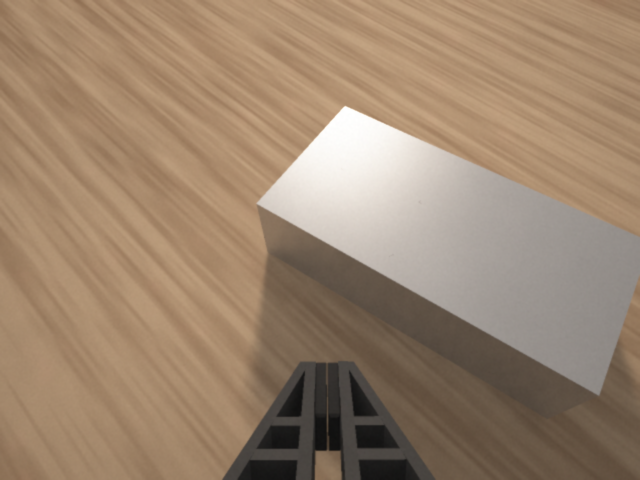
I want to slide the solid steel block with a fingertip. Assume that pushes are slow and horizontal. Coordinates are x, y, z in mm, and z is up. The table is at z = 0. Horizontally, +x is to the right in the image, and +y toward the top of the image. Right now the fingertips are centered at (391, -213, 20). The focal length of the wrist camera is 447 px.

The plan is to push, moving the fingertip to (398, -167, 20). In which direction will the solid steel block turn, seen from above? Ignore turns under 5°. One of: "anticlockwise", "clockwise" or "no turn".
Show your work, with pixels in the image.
The push goes from (327, 378) to (348, 217).
In the image, it goes mostly up.
The center of mass is at (436, 247). Projected to the push's height, it's at (440, 236).
The push's line passes left of the center of mass.
Pushing up, left of the center of mass, turns it clockwise.
Answer: clockwise
